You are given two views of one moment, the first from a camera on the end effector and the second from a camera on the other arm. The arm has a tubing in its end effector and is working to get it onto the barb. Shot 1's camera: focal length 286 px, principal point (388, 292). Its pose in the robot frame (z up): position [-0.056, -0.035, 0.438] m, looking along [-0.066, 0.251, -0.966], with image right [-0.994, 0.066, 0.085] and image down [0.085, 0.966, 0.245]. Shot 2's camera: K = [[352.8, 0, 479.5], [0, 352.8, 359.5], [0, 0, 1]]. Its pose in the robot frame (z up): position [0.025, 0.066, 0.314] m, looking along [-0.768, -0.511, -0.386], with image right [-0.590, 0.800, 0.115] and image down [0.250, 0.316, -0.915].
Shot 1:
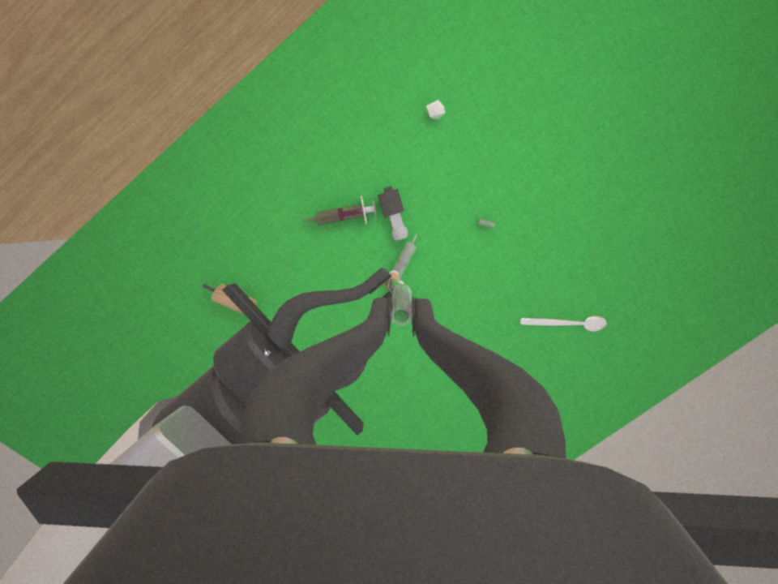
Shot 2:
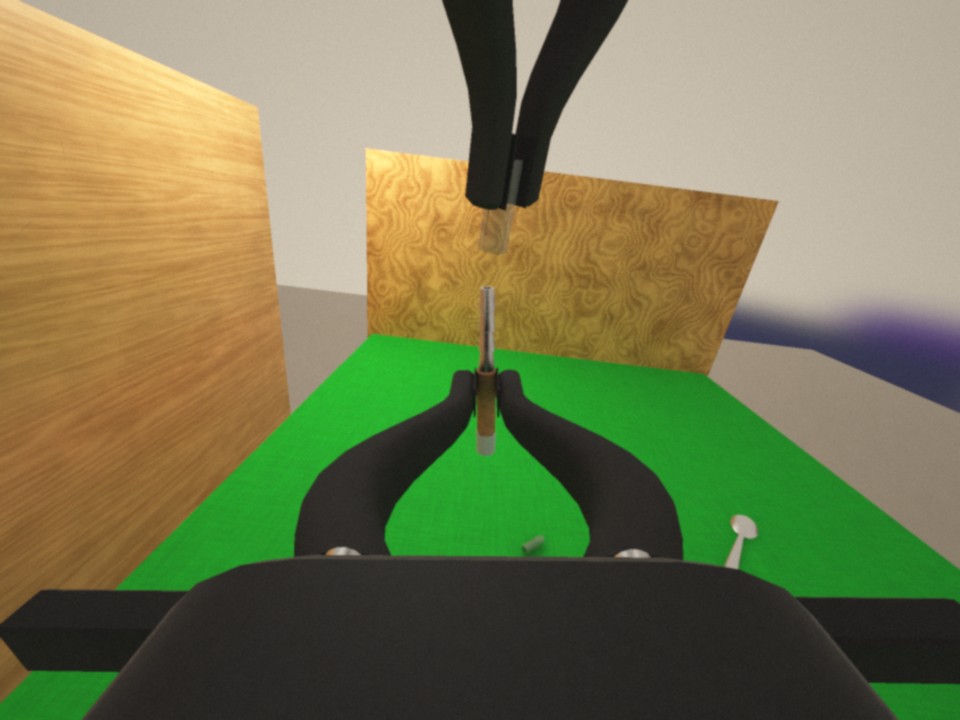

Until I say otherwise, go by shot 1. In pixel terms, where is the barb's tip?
(394, 290)
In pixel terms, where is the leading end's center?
(401, 292)
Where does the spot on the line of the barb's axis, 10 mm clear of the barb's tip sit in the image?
(394, 293)
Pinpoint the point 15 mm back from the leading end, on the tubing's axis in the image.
(401, 305)
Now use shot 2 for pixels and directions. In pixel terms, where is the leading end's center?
(492, 249)
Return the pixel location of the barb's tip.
(487, 287)
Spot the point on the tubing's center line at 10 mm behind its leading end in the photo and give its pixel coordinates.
(497, 216)
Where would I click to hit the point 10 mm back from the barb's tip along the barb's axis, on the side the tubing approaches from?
(487, 255)
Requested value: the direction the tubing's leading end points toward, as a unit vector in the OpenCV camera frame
[-0.13, 0.82, 0.55]
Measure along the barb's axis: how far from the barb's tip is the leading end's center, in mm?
11 mm
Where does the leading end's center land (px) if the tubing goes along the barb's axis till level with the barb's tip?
(492, 285)
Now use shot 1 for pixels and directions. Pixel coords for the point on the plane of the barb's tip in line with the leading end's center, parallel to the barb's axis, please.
(401, 288)
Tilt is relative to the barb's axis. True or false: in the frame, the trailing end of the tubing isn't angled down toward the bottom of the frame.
False
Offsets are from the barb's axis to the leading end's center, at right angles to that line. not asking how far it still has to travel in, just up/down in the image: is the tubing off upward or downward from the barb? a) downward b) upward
b
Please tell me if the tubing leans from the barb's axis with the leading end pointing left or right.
Right
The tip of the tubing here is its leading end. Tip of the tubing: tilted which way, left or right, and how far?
2° to the right
